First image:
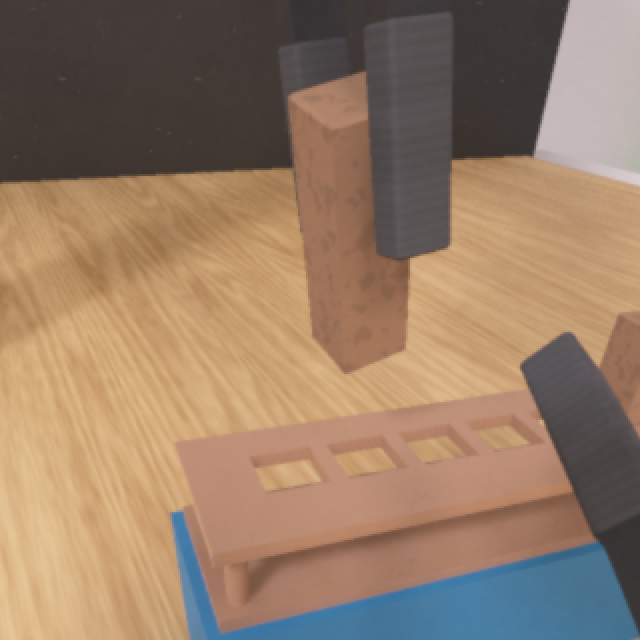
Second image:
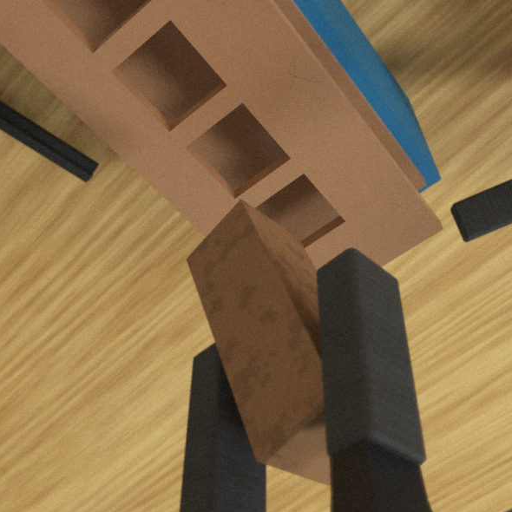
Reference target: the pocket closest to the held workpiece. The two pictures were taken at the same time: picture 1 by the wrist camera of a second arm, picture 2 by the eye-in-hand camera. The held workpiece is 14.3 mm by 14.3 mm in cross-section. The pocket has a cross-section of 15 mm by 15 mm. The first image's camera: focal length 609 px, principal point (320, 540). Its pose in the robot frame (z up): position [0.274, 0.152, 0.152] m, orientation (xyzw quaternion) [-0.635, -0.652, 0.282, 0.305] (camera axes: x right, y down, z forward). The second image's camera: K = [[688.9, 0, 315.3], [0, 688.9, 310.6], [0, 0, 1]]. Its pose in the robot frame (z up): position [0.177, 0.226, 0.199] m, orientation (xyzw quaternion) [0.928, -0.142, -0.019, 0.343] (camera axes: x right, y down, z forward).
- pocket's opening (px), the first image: (366, 455)
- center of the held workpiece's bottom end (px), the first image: (358, 345)
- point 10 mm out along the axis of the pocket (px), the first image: (370, 418)
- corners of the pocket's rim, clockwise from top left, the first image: (325, 444), (381, 435), (408, 467), (349, 478)
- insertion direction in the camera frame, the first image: [-0.04, 0.75, 0.65]
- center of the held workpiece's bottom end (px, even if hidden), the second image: (242, 246)
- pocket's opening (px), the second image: (238, 153)
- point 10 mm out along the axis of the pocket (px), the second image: (237, 177)
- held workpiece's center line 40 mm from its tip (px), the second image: (320, 415)
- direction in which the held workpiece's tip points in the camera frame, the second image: [-0.33, -0.64, 0.70]
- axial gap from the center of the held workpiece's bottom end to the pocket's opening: 27.1 mm
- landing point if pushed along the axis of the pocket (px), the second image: (245, 170)
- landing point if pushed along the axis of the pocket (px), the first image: (349, 454)
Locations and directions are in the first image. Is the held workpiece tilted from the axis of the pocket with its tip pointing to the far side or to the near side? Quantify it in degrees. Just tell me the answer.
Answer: far side, 15°
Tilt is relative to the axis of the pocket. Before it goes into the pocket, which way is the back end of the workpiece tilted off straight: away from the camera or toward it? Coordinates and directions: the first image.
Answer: The back end is tilted 15° toward the camera.
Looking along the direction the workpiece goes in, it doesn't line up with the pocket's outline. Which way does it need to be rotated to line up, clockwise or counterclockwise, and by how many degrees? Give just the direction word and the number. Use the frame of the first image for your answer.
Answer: clockwise 7
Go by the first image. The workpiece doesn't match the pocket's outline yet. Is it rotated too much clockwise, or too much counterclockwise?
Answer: It's rotated too much counterclockwise.
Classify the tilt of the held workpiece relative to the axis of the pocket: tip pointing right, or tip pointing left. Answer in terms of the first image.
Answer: right
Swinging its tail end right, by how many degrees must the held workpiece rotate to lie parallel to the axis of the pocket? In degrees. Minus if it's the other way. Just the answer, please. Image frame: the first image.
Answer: +5
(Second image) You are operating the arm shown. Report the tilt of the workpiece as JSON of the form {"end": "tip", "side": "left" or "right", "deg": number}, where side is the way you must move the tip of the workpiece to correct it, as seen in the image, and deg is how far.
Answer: {"end": "tip", "side": "right", "deg": 16}
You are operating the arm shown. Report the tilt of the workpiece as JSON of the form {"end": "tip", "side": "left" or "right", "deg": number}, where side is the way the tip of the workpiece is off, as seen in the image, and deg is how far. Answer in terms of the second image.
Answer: {"end": "tip", "side": "left", "deg": 16}
